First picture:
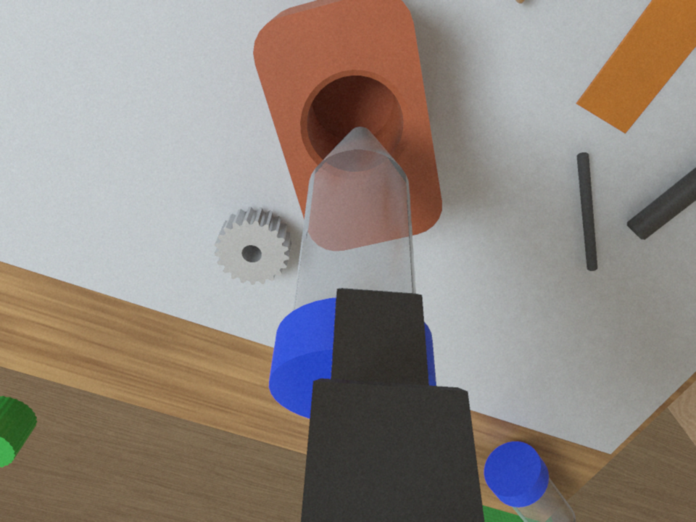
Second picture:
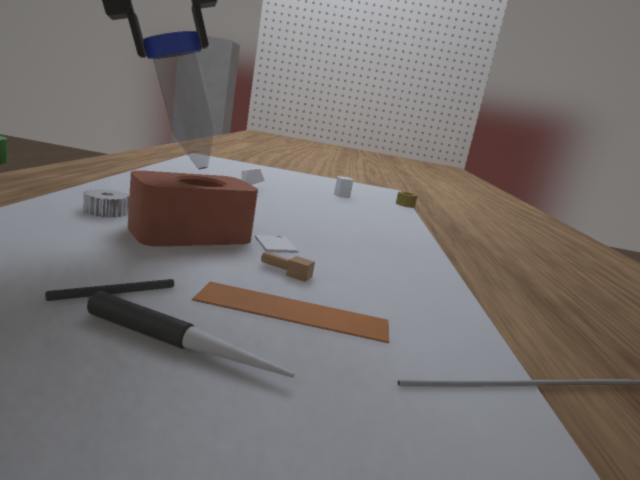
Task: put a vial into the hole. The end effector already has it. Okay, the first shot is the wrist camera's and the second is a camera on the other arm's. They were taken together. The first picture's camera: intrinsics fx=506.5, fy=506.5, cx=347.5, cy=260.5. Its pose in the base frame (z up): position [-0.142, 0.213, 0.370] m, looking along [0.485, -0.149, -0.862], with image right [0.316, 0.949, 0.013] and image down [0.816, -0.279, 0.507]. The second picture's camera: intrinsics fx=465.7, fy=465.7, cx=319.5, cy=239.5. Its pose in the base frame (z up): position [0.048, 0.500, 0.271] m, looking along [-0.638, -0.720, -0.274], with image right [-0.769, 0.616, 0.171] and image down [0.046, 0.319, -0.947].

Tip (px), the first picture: (360, 136)
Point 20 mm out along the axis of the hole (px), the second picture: (204, 152)
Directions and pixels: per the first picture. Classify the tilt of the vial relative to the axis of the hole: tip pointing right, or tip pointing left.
Right
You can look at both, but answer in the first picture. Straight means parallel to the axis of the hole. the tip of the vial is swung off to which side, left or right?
right
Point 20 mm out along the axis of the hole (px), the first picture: (357, 147)
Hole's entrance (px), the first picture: (355, 127)
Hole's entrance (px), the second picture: (201, 181)
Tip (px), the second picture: (202, 168)
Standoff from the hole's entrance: 9.4 mm
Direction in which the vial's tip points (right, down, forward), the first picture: [0.04, -0.76, 0.65]
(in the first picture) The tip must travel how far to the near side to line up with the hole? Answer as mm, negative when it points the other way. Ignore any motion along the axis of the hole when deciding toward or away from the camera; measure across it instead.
0.3
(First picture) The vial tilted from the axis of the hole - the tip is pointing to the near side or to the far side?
Near side
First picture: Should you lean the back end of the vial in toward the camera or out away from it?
toward
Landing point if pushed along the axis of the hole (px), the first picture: (359, 127)
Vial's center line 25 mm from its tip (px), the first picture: (358, 191)
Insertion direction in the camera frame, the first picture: [-0.01, -0.51, 0.86]
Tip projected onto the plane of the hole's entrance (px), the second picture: (201, 181)
